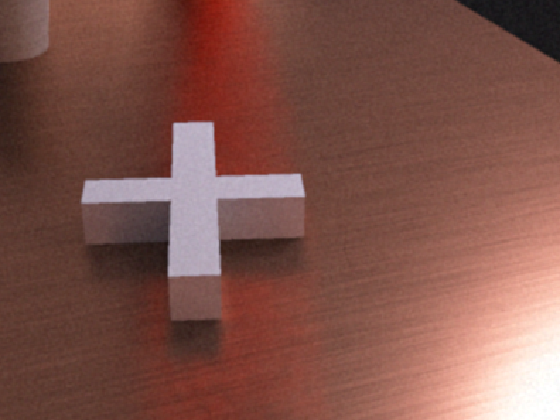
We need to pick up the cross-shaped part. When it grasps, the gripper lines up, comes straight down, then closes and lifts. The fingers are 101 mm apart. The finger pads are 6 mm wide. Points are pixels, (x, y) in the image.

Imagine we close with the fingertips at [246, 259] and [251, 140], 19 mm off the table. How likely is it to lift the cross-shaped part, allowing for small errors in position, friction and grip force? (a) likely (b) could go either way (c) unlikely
b
